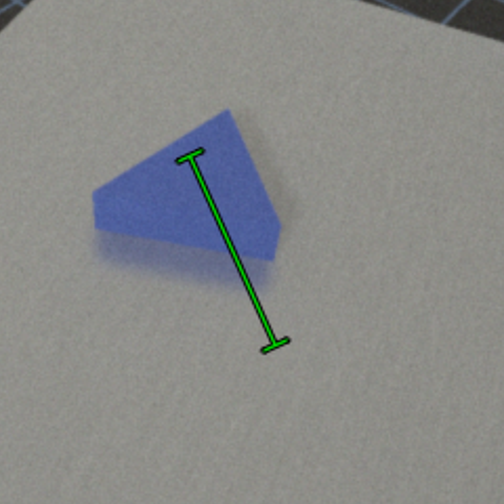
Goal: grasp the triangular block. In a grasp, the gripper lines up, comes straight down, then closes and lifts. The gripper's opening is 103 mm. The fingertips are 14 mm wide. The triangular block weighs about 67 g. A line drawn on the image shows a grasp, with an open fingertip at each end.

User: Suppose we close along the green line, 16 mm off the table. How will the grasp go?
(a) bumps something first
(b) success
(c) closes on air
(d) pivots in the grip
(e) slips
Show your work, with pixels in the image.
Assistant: Open fingertips: (189, 156) and (275, 345)
Way in: a finger hits the triangular block at (200, 135).
Answer: a
